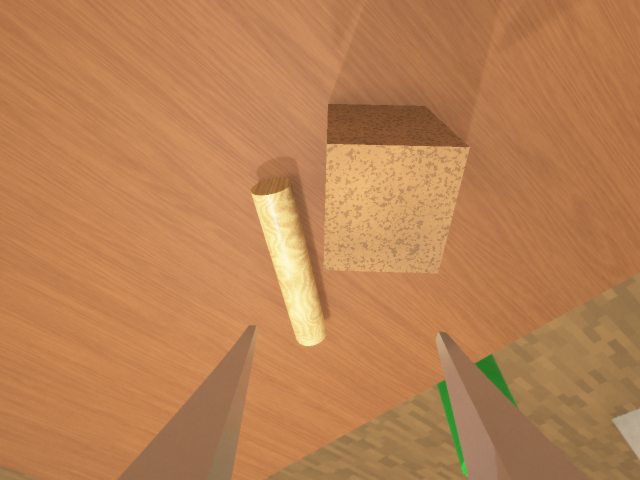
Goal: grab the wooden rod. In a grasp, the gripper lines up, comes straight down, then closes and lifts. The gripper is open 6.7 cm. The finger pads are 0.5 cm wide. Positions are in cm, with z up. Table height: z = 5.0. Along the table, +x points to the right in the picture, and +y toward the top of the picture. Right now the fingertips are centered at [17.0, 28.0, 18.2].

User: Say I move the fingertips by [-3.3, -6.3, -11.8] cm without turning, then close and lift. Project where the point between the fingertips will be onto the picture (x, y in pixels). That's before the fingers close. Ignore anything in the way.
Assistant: [293, 271]

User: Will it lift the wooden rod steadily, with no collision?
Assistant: Yes.
